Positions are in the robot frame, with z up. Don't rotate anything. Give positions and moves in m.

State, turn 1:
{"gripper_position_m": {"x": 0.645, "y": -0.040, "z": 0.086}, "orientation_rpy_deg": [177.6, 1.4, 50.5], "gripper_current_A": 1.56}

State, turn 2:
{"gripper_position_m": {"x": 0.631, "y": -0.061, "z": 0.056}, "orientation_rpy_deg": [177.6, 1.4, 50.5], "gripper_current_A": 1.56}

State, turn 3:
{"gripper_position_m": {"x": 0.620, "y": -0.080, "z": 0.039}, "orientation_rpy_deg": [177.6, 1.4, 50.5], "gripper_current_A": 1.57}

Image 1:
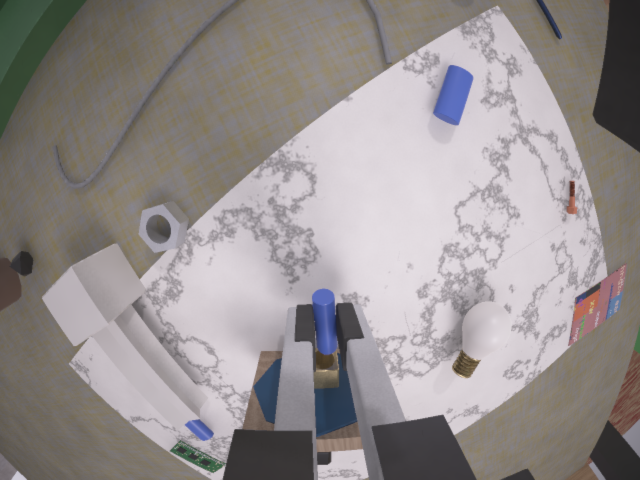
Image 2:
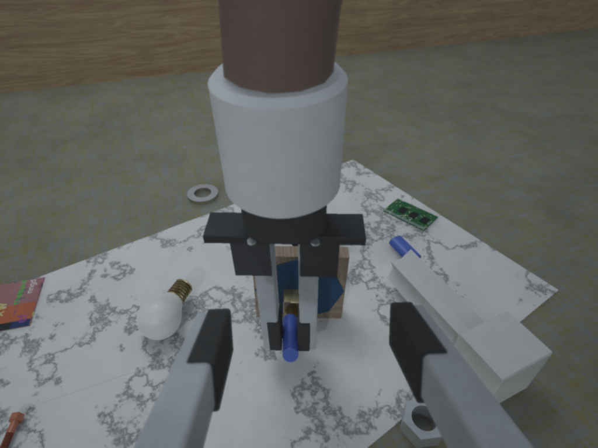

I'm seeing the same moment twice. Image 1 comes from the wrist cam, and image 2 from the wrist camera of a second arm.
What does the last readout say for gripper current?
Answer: 1.57 A
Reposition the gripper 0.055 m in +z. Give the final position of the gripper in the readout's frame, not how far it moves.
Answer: {"x": 0.620, "y": -0.080, "z": 0.094}
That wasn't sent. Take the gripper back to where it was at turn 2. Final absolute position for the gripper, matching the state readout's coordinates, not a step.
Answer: {"x": 0.631, "y": -0.061, "z": 0.056}
